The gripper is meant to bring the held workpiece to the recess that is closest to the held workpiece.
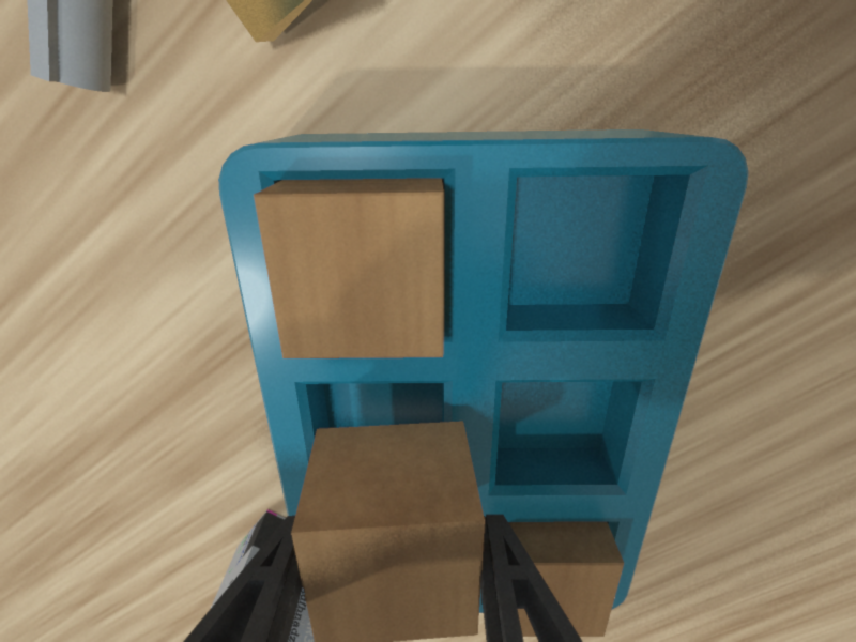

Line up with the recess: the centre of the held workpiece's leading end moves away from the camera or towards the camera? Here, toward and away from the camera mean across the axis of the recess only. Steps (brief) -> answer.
Leading end at [394, 478], recess at [378, 442]
Gap along the axis ≈ 9.4 mm
Pushed straight in, it lands at [396, 451]
Its miss has a component of 6.6 px away from the camera
Scale that way ≈ 2.91 px/mm
Offset = 6.6 / 2.91 = 2.3 mm
Final answer: towards

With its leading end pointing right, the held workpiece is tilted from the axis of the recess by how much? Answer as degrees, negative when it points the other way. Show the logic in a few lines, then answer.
Leading end at [394, 478]
20 mm back along its center line: [393, 550]
If it were straight, that would be at [387, 550]
The difference has a component of 6.7 px right
At about 4.81 px/mm, that's 6.7 / 4.81 = 1.4 mm
Its rear end leans asin(1.4 / 20) = 4° that way, so its leading end points left
Final answer: -4

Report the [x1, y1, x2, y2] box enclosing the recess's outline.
[303, 387, 444, 491]

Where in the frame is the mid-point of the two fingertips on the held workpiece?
[395, 522]

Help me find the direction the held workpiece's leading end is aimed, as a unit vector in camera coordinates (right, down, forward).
[-0.07, -0.43, 0.90]

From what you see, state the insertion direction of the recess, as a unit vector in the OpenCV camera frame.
[0.01, -0.44, 0.90]

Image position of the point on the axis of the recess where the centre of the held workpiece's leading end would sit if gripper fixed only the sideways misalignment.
[374, 469]

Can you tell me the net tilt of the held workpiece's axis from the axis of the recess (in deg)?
4
